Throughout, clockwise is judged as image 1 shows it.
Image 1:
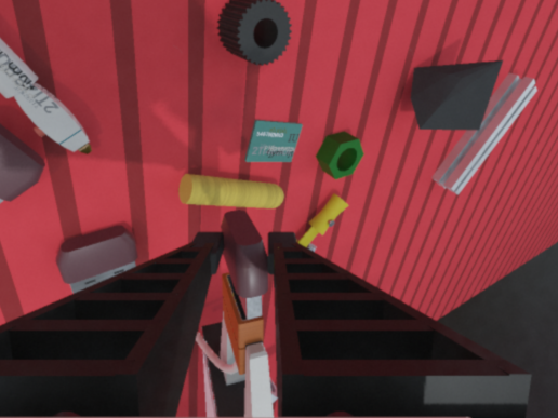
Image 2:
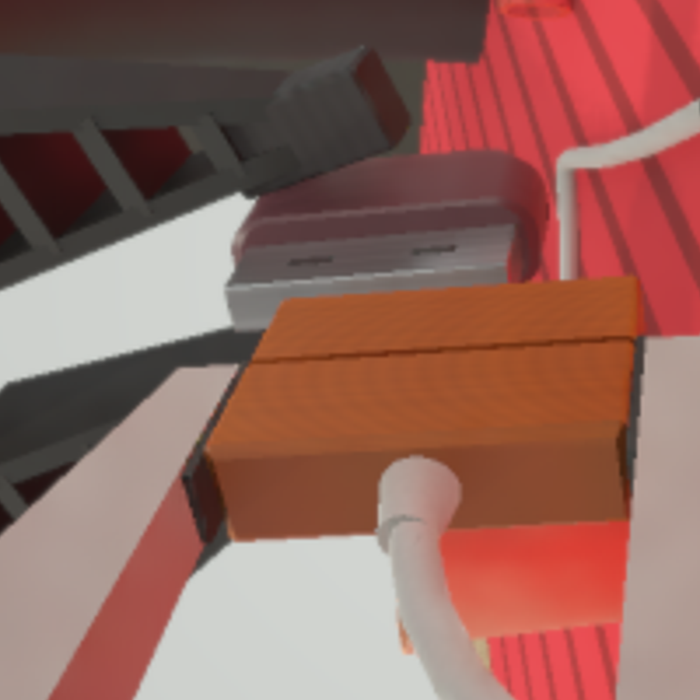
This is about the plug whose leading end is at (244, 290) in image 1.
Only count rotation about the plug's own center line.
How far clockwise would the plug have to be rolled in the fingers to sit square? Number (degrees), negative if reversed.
+18
